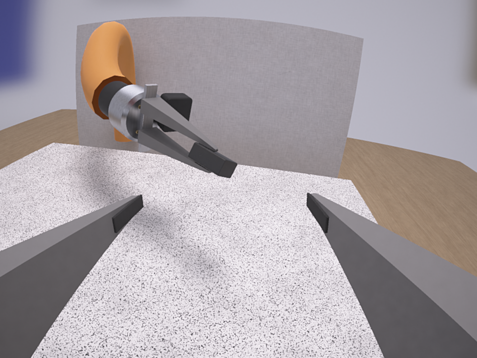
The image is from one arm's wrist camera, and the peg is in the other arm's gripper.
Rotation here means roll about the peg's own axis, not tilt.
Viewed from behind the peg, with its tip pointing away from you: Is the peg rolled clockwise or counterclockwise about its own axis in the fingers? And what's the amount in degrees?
Counterclockwise, 25°
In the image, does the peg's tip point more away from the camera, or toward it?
Toward
